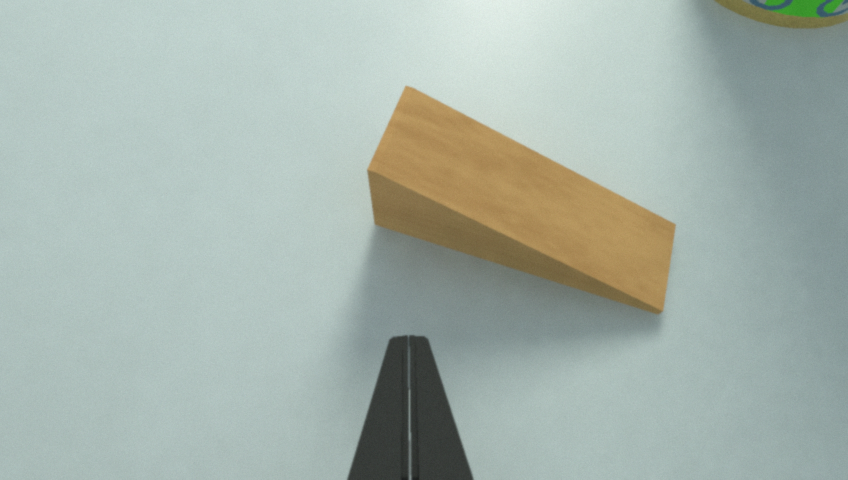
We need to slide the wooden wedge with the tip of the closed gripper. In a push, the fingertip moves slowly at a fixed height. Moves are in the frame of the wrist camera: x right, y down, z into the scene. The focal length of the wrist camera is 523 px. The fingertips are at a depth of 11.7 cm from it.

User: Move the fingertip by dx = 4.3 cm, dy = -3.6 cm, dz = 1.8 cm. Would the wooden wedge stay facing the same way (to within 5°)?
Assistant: No
